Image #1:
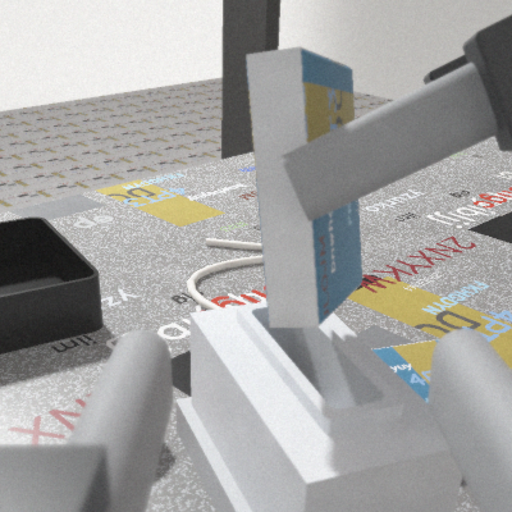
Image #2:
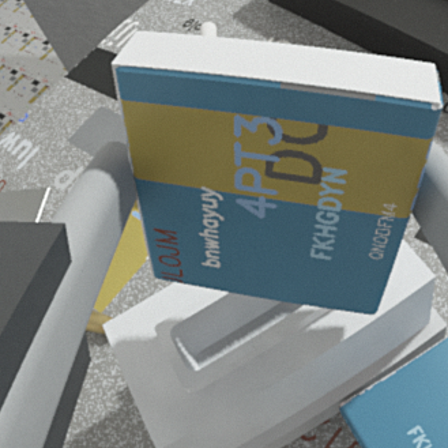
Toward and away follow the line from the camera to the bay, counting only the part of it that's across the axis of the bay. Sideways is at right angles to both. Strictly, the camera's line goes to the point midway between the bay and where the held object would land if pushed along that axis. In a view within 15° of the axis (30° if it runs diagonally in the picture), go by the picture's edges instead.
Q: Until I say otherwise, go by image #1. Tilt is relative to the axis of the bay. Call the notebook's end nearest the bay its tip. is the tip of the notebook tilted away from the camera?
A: no

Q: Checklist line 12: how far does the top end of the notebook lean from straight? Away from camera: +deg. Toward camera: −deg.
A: 15°

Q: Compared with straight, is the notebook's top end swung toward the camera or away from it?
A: The top end is swung away from the camera.

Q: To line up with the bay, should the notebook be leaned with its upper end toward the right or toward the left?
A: Its upper end should be leaned toward the right.

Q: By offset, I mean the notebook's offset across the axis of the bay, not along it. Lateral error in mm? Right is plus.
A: 1.8 mm

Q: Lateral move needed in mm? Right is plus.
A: -1.8 mm

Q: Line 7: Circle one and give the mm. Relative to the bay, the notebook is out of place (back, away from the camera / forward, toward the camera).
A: Back, away from the camera, 3.3 mm

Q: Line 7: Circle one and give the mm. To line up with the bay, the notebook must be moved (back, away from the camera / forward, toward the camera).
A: Forward, toward the camera, 3.3 mm

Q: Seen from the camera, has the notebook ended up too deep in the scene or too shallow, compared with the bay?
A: Too deep
